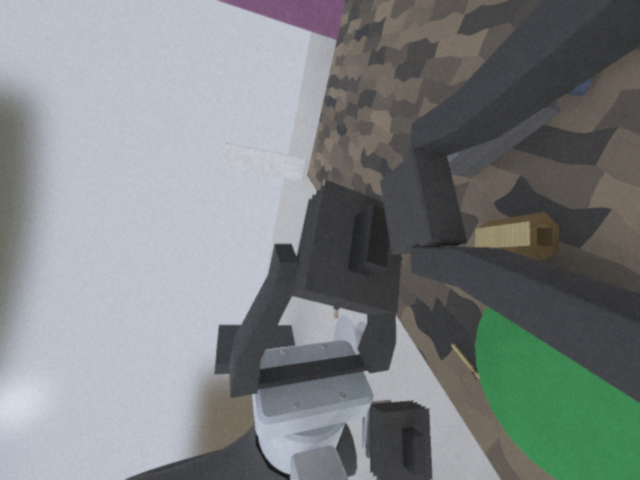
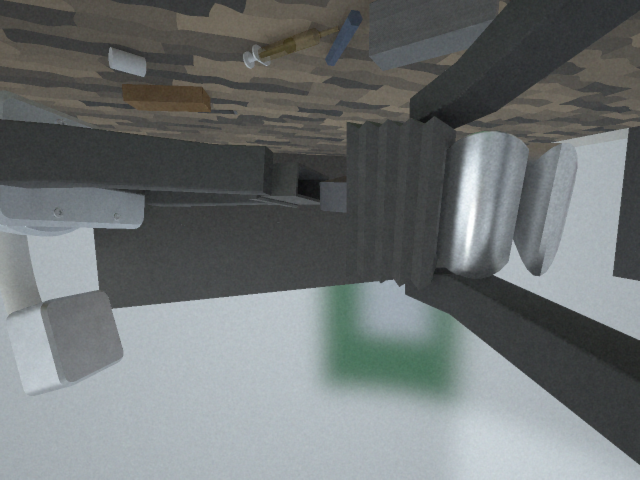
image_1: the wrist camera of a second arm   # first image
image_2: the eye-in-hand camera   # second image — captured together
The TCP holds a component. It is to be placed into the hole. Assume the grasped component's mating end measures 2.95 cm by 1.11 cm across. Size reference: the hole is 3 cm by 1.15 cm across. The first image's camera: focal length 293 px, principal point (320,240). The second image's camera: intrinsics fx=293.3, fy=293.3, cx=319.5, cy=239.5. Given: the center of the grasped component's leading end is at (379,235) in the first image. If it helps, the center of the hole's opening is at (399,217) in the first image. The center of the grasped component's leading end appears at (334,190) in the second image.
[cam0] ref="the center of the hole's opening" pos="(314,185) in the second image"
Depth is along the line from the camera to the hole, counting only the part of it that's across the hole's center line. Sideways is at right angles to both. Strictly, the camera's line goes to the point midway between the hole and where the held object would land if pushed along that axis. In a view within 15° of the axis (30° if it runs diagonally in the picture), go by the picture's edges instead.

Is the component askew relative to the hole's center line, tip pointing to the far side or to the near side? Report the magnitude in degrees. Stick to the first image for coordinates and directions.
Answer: Far side, 2.5°
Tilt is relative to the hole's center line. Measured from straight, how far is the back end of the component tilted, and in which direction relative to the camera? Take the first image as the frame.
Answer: 2.5°, toward the camera
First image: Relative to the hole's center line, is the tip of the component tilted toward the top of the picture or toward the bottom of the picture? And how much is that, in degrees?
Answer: Down, 1.3°
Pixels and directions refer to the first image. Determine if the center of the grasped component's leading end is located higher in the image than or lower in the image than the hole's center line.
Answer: Lower
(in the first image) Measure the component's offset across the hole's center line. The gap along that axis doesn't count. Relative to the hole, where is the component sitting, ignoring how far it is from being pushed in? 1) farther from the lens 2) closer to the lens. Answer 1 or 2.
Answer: 2
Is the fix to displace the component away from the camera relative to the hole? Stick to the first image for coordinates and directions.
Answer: Yes
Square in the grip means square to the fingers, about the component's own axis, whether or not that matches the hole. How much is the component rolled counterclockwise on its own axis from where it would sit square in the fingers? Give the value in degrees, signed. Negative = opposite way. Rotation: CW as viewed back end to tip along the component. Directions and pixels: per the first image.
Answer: 16.6
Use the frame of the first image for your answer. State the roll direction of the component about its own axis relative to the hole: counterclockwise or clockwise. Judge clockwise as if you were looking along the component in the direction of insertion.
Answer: Counterclockwise
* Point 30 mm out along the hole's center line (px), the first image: (365,237)
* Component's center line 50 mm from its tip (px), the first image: (332,259)
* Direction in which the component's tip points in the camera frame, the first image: [0.39, -0.27, -0.88]
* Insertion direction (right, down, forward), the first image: [0.35, -0.28, -0.90]
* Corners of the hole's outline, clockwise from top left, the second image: (298,165), (328,179), (327,202), (297,193)
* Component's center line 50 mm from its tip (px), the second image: (463,196)
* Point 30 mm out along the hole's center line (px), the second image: (378,184)
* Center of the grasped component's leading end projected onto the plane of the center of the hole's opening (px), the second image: (309,191)
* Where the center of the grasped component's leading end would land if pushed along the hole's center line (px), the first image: (395,227)
